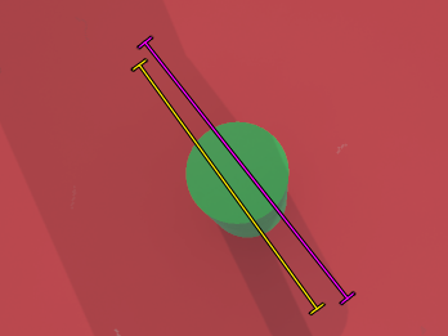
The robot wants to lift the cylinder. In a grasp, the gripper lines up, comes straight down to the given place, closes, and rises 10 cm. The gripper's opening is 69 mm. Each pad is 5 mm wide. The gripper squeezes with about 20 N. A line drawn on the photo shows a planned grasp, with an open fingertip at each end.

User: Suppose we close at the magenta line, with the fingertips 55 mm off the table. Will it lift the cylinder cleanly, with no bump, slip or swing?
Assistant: No
